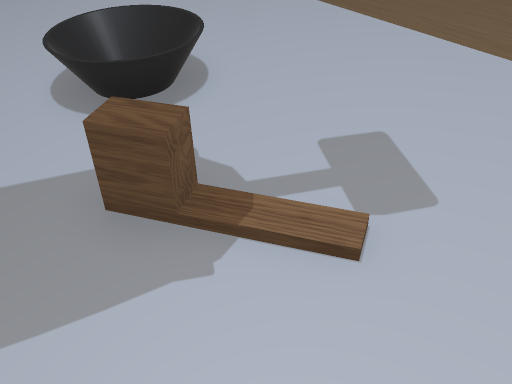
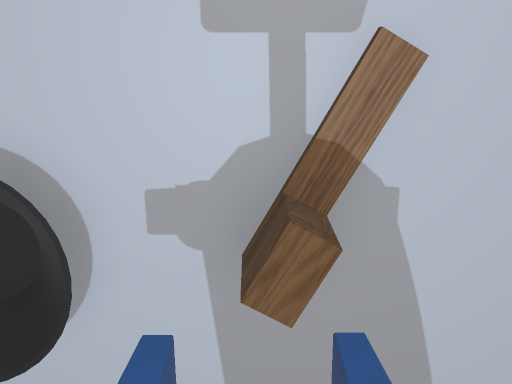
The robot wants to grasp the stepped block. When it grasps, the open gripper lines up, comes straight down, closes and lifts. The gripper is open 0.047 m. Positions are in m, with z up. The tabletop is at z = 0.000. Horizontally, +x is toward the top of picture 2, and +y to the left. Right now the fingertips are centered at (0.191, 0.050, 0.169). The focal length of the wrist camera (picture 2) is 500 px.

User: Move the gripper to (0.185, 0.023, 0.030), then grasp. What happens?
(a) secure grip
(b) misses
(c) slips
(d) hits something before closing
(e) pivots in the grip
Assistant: a

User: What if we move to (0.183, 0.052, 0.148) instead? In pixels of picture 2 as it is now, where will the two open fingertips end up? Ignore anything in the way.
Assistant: (179, 343) and (316, 341)

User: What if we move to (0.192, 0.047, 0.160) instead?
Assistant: (189, 340) and (338, 338)

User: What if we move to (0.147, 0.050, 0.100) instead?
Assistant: (202, 353) and (305, 352)

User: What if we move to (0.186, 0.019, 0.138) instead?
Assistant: (275, 321) and (405, 319)

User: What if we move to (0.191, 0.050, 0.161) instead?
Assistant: (178, 347) and (328, 345)

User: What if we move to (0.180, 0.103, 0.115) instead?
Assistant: (65, 305) and (181, 304)
